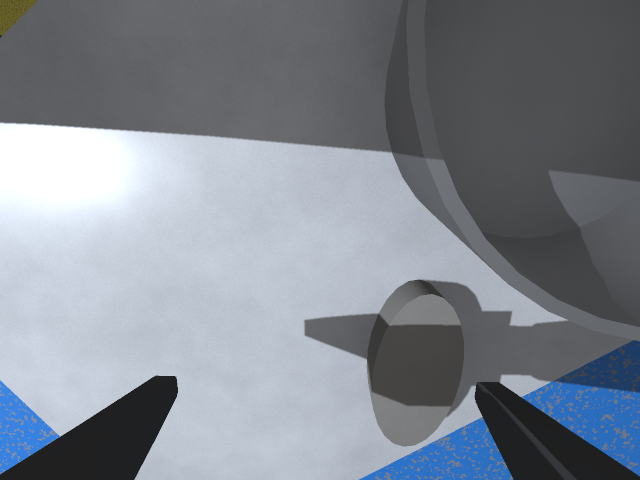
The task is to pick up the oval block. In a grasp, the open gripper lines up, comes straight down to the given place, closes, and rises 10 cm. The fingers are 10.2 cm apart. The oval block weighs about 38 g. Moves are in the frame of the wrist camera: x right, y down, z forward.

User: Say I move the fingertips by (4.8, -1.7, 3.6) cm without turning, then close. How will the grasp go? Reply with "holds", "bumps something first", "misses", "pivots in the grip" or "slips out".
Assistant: holds

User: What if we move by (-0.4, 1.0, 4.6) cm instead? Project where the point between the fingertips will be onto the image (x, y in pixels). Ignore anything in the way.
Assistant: (316, 361)

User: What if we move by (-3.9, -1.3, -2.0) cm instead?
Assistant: (182, 375)

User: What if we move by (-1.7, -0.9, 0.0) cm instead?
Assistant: (275, 359)

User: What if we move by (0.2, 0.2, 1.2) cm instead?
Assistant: (330, 376)

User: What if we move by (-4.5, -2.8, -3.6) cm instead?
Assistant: (123, 341)

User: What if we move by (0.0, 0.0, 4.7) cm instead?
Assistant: (323, 339)
